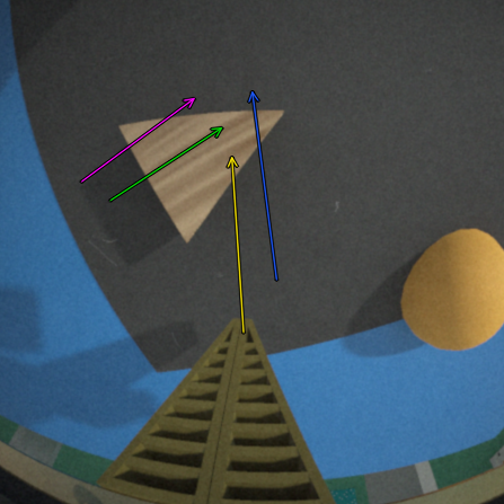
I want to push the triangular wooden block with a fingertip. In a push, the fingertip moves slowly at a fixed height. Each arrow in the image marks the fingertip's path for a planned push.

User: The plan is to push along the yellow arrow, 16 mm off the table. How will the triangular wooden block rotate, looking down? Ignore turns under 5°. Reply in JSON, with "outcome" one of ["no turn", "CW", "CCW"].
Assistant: {"outcome": "CCW"}
